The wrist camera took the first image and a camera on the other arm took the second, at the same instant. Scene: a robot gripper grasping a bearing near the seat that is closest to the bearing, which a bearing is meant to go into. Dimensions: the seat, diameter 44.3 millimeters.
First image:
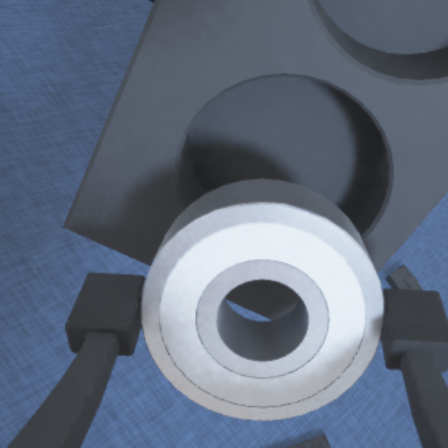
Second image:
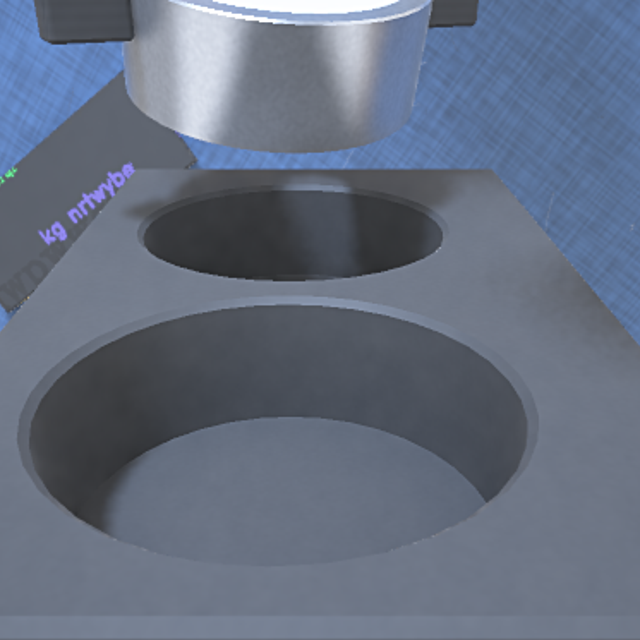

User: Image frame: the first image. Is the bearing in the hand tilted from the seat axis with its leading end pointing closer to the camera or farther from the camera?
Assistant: farther
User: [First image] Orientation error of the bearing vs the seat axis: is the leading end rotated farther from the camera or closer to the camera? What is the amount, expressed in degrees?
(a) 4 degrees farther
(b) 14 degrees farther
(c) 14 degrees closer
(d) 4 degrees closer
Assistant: b
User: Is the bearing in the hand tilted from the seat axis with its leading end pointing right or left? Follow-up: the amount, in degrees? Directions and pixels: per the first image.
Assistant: left, 1 degree
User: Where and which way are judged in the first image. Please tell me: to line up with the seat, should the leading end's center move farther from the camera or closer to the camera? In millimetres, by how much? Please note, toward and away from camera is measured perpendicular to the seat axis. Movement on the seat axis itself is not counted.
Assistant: closer, 14.0 mm
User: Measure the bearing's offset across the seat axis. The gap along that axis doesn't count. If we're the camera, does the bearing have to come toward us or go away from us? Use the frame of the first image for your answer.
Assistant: toward us
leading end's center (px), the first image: [263, 285]
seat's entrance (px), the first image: [283, 183]
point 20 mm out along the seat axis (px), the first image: [282, 236]
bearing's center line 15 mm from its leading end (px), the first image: [262, 318]
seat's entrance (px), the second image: [293, 224]
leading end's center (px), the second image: [271, 87]
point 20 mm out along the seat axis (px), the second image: [291, 78]
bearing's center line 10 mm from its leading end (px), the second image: [275, 17]
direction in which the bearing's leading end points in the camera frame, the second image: [-0.10, 0.71, 0.70]
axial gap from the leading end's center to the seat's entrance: 17.0 mm
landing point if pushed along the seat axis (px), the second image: [274, 198]
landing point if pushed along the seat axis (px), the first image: [265, 238]
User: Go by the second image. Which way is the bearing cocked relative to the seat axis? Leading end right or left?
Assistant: left
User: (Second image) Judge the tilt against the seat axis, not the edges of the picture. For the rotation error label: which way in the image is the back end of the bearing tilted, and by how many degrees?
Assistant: Right, 5°
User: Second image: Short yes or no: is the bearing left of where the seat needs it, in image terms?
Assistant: Yes
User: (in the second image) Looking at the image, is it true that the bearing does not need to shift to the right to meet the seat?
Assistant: No
